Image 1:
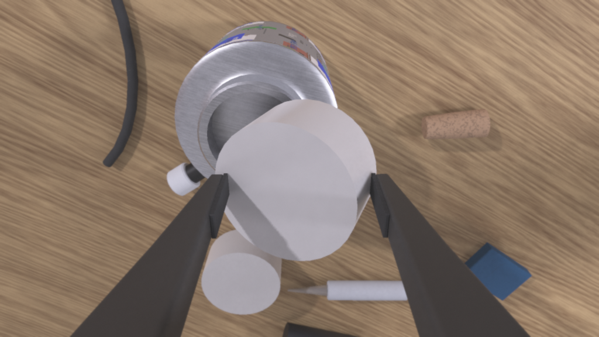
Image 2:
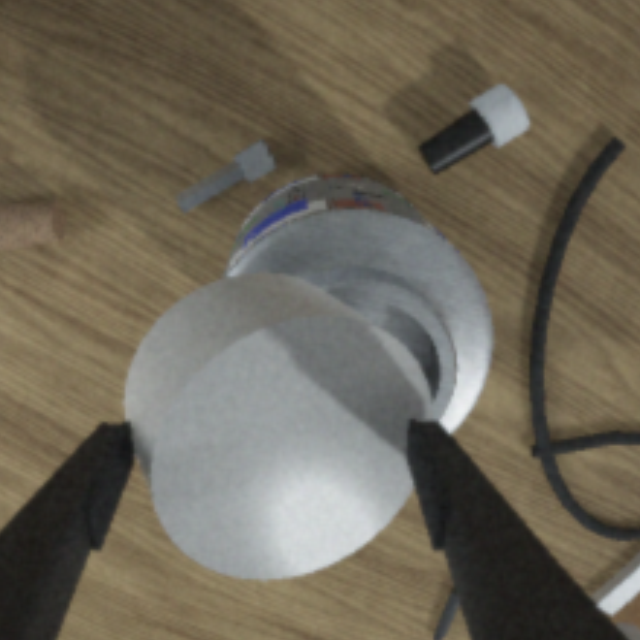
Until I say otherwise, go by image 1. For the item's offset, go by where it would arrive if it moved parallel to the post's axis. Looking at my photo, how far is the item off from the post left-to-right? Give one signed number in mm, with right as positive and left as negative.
+26.5 mm
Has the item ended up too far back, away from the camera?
Yes
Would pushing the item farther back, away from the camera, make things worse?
Yes
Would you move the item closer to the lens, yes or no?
Yes
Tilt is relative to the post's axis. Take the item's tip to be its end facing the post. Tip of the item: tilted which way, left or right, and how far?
22° to the right
